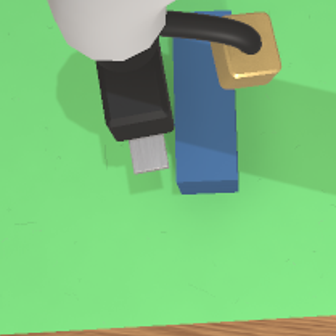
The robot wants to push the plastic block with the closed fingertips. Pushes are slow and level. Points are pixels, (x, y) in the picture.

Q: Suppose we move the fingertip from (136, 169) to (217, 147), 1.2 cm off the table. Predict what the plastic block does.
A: It slides, and turns counterclockwise by about 25° (seen from above).
